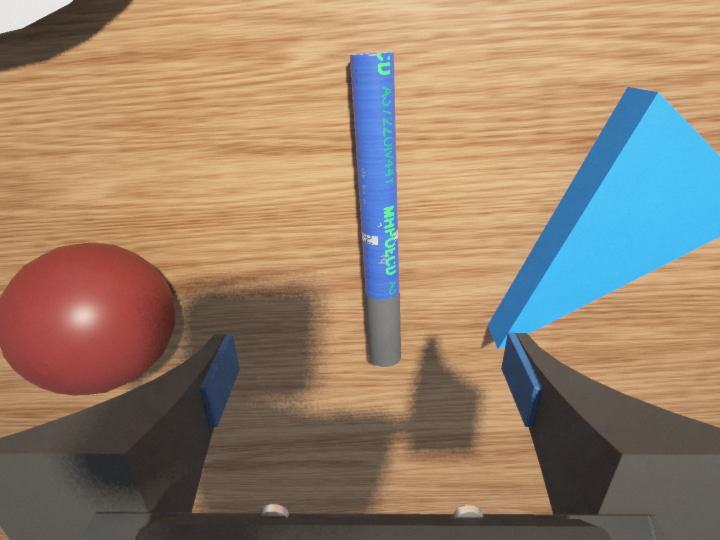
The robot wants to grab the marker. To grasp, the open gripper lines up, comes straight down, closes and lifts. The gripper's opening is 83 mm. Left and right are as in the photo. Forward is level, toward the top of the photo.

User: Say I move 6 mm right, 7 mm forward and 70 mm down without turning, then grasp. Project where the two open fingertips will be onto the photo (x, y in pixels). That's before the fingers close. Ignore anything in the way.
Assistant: (290, 240) and (476, 238)

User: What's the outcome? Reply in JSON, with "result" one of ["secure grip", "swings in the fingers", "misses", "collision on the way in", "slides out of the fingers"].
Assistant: {"result": "secure grip"}
